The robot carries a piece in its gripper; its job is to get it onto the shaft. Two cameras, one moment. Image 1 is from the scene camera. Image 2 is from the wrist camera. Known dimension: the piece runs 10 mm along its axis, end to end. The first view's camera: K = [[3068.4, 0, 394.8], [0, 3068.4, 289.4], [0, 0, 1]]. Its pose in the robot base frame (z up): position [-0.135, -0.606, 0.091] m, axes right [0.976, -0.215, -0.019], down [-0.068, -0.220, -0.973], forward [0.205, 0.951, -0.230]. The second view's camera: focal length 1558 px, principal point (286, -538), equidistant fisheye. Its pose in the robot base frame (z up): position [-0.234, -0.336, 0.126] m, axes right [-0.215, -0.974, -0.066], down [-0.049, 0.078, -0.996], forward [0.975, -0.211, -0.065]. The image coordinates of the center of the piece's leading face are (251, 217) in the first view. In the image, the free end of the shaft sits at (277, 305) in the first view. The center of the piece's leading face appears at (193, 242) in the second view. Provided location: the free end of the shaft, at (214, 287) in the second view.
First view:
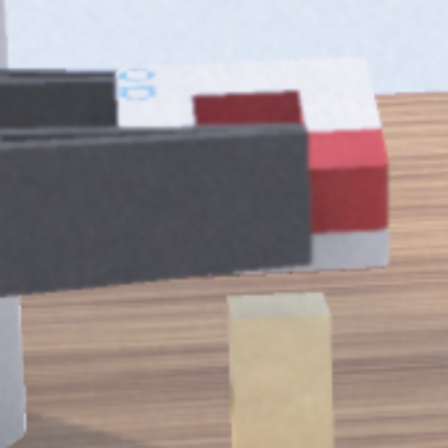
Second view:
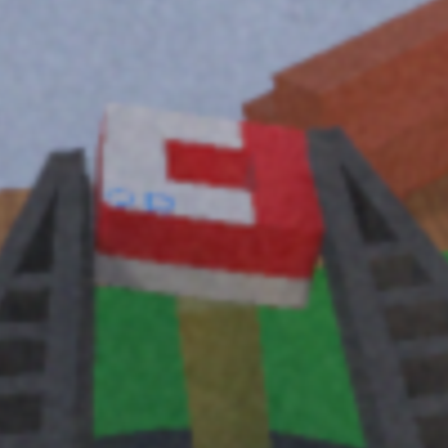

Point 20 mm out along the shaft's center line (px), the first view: (271, 75)
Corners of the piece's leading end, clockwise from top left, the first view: (121, 167), (365, 156), (390, 270), (127, 283)
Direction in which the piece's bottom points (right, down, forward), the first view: [0.00, 0.88, 0.47]
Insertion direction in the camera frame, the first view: [0.02, 0.97, 0.23]
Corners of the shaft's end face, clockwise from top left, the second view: (174, 270), (250, 263), (257, 305), (177, 312)
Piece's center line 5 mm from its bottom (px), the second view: (201, 202)
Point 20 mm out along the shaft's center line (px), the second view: (198, 129)
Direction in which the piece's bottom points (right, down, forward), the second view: [-0.20, 0.98, 0.05]
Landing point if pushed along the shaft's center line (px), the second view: (199, 299)
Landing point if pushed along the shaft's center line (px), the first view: (254, 301)

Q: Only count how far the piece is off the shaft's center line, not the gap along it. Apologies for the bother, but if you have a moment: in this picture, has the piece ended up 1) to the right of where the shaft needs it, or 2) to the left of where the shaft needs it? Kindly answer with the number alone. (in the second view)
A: 2

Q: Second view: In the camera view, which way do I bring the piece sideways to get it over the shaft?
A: To the right

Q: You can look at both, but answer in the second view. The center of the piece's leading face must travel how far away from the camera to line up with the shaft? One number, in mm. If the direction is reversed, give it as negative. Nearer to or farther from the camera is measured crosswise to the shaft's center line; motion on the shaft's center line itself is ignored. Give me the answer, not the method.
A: +2.0

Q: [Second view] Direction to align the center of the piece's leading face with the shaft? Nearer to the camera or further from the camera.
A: Further

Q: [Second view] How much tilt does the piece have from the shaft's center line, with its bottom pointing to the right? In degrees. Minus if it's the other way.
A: -15

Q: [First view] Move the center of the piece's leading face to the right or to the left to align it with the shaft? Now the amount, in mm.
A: Right, 2.0 mm

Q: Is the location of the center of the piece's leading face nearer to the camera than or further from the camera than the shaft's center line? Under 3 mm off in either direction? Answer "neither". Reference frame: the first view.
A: neither
